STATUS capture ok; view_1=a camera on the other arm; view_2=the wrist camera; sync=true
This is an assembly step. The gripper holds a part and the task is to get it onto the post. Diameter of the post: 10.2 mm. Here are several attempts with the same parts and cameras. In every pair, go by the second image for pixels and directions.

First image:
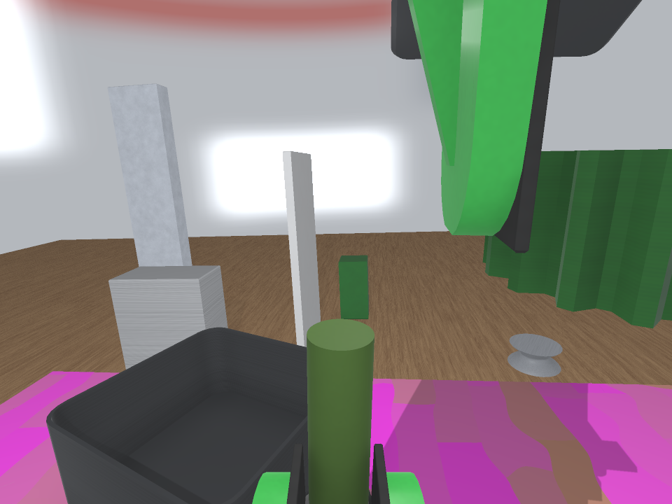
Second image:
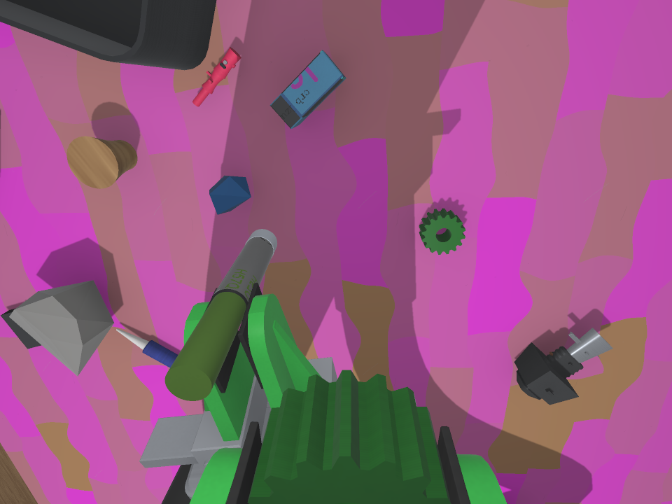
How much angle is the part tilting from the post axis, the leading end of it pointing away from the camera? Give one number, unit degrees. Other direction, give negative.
-1
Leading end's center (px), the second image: x=349, y=432
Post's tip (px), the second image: x=188, y=383
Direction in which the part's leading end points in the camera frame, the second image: [0.03, -0.43, 0.90]
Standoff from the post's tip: 11.2 mm

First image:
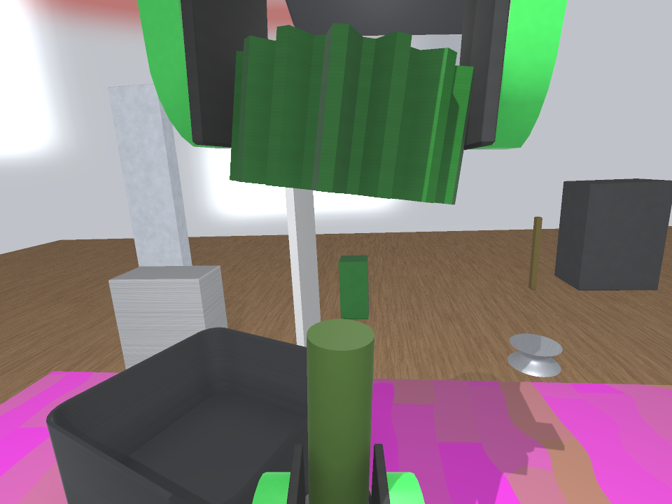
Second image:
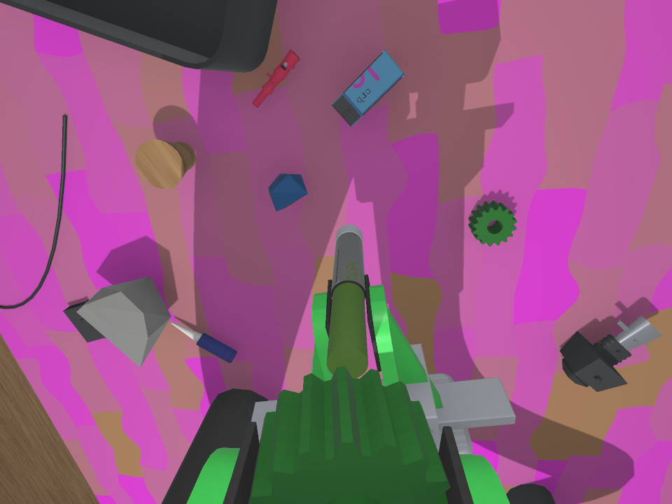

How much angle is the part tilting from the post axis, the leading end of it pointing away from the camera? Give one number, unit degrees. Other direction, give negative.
+5

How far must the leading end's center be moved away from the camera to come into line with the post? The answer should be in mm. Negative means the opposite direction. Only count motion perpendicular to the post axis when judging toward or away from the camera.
+2.2
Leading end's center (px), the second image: x=344, y=433
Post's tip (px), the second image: x=347, y=363
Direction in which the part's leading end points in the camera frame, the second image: [-0.05, -0.35, 0.94]
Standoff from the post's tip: 20.9 mm

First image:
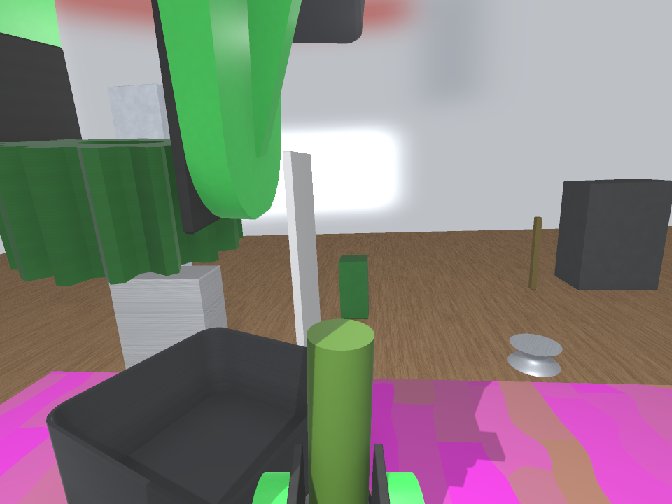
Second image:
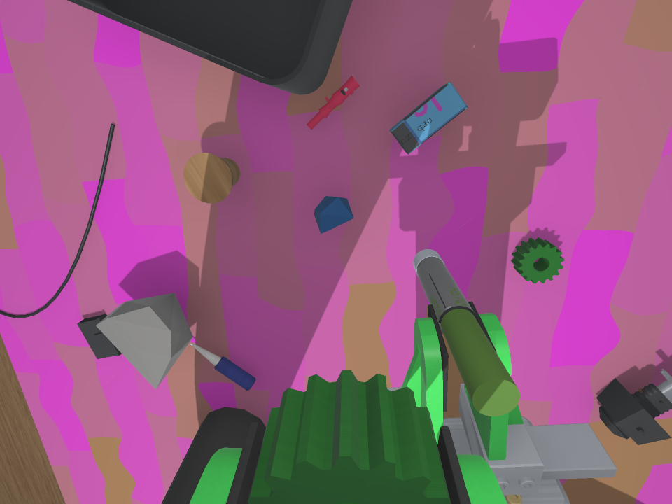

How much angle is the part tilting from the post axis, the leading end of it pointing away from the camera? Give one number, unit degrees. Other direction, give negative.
-5

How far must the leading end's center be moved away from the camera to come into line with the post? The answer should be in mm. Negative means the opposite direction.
+10.4
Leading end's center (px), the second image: x=349, y=432
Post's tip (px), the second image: x=496, y=398
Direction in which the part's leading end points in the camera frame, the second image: [0.03, -0.43, 0.90]
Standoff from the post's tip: 12.1 mm
